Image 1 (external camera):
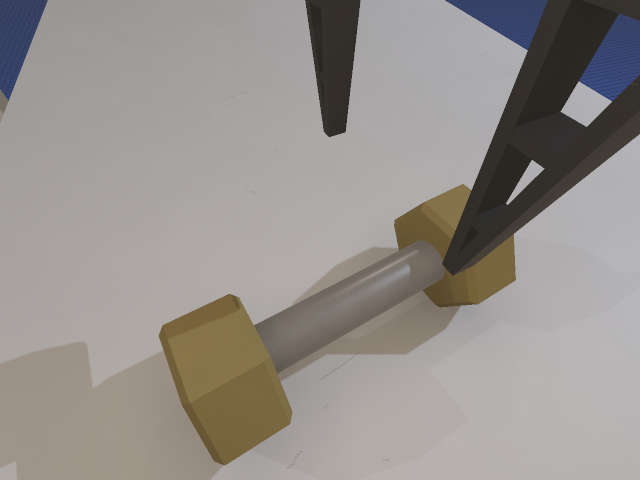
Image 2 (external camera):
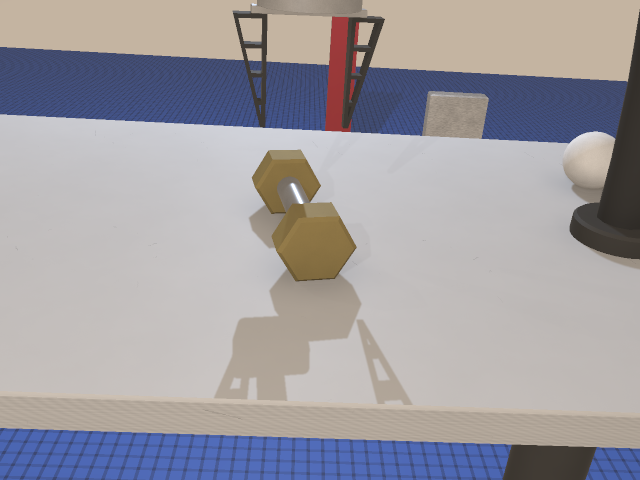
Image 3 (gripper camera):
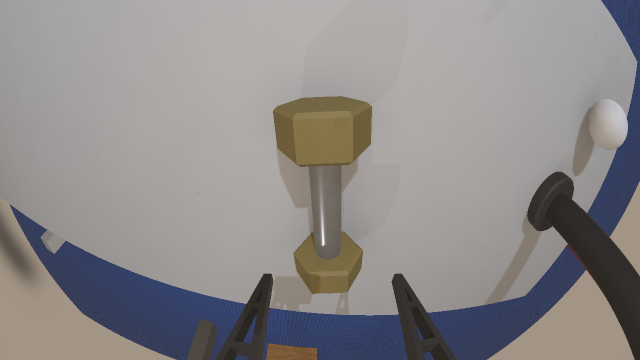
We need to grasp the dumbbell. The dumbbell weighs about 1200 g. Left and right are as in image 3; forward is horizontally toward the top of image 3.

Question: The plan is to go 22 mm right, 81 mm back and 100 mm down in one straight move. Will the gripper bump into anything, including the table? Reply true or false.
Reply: true
